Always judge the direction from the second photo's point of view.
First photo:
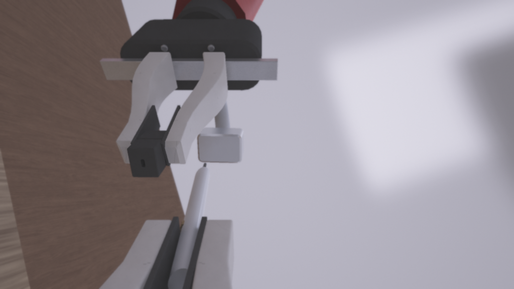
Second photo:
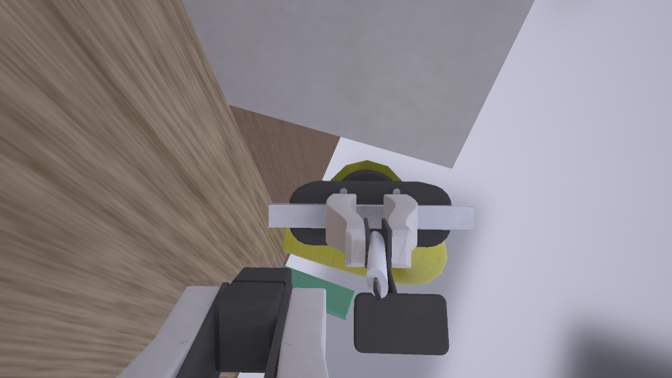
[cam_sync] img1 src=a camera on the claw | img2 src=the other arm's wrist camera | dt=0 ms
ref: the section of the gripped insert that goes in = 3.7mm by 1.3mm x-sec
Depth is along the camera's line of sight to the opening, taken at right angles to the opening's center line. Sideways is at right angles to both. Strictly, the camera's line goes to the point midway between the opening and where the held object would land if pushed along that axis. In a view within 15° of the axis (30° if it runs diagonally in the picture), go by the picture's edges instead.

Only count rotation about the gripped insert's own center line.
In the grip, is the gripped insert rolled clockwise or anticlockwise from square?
anticlockwise
